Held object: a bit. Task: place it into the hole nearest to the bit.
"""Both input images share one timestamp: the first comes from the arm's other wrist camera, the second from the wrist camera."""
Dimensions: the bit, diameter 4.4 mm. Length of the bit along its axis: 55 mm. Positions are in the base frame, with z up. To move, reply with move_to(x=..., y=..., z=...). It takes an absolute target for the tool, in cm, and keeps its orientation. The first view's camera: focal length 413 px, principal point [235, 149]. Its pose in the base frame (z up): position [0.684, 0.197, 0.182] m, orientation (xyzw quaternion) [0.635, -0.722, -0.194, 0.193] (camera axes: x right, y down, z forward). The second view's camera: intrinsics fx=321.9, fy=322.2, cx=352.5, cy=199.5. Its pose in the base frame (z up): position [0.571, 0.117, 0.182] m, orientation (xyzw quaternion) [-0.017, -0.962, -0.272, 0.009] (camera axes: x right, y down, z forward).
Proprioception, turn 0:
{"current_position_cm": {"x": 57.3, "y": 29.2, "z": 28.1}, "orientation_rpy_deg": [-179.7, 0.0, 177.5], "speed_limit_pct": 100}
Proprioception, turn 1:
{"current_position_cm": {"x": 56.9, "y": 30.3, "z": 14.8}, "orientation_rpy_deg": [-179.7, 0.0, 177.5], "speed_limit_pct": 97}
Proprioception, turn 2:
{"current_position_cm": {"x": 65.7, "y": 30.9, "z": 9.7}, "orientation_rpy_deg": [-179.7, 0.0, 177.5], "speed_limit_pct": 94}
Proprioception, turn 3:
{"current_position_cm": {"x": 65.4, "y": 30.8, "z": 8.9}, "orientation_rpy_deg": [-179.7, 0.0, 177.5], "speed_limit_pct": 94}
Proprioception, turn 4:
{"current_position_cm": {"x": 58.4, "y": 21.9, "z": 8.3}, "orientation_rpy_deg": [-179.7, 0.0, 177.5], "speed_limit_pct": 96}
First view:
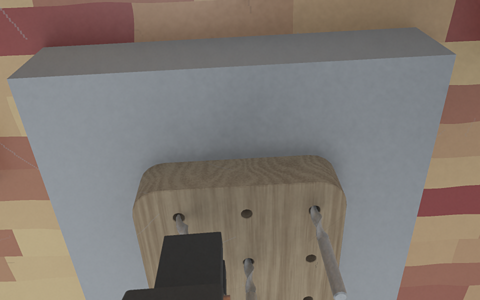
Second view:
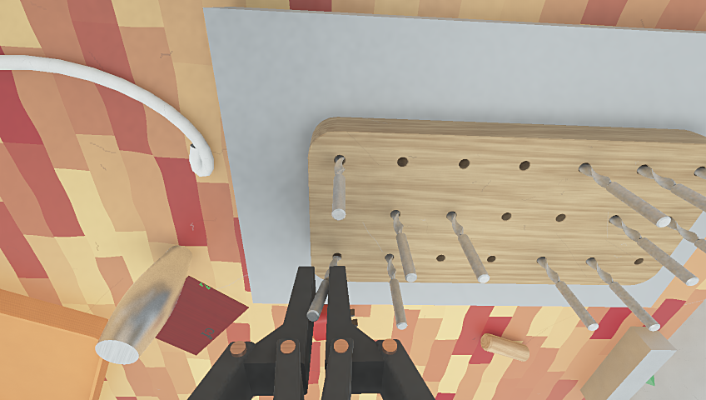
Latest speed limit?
96%
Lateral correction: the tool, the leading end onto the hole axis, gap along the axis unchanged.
move_to(x=58.4, y=21.9, z=8.3)
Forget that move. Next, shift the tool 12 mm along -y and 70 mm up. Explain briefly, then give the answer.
Now at {"x": 58.4, "y": 21.9, "z": 8.3}
Move by {"x": 0.0, "y": -1.2, "z": 7.0}
x: 58.4 + 0.0 = 58.4
y: 21.9 - 1.2 = 20.7
z: 8.3 + 7.0 = 15.3
=> move_to(x=58.4, y=20.7, z=15.3)
